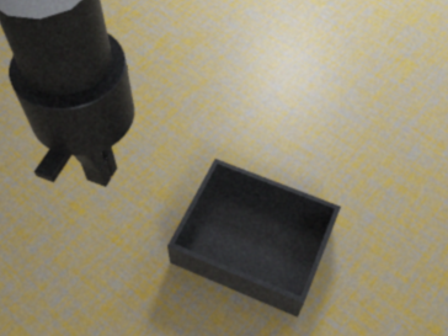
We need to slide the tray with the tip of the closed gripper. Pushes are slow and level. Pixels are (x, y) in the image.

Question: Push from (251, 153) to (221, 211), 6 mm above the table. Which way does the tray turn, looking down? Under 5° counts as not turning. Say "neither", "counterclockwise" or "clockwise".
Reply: counterclockwise
